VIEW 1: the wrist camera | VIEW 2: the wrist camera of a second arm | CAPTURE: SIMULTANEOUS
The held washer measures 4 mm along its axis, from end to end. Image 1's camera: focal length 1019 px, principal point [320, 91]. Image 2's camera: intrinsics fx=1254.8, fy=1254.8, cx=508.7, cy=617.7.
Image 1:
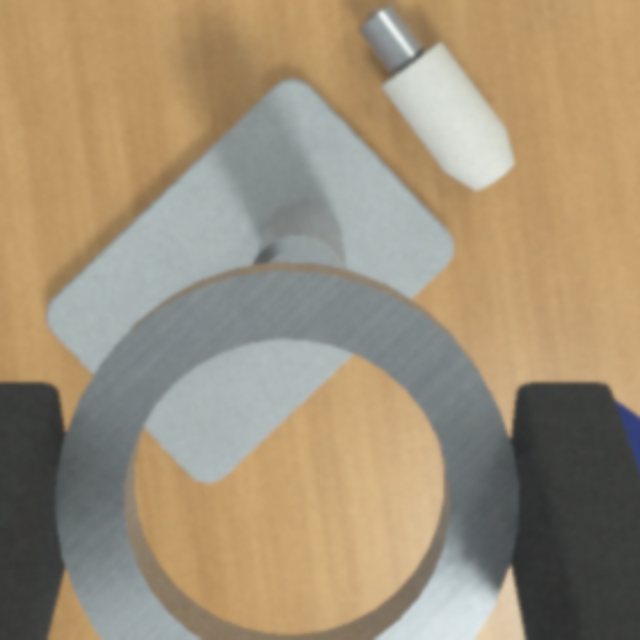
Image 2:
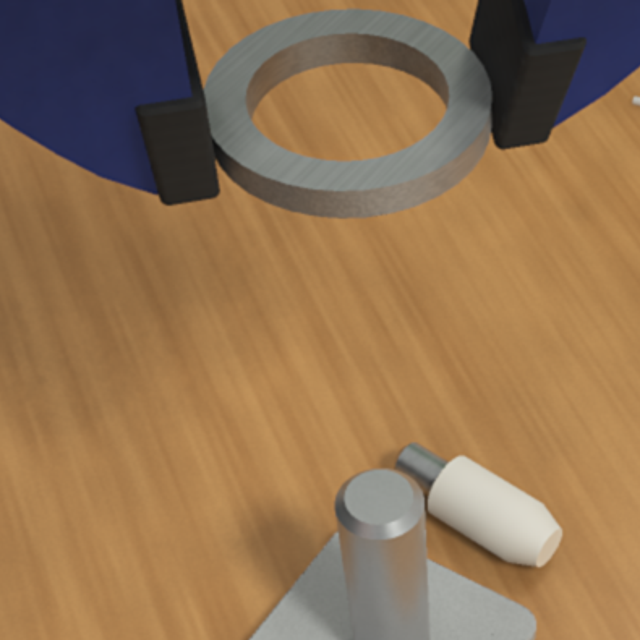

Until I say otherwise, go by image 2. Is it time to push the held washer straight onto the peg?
Yes. It's lined up and straight, so slide it straight on.
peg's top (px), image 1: [298, 288]
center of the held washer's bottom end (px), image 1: [289, 480]
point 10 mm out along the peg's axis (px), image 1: [296, 301]
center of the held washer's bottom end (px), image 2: [350, 124]
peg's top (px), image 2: [378, 496]
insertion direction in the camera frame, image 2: [-0.03, 0.53, 0.85]
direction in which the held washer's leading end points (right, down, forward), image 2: [-0.03, 0.53, 0.85]
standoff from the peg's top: 80.3 mm
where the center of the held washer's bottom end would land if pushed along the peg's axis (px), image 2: [383, 495]
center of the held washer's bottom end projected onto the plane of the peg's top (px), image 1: [303, 288]
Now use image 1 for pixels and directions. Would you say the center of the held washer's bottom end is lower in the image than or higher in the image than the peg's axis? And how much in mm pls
0.1 mm higher
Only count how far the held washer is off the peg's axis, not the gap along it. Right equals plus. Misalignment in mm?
0.9 mm
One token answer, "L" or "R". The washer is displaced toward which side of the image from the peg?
R
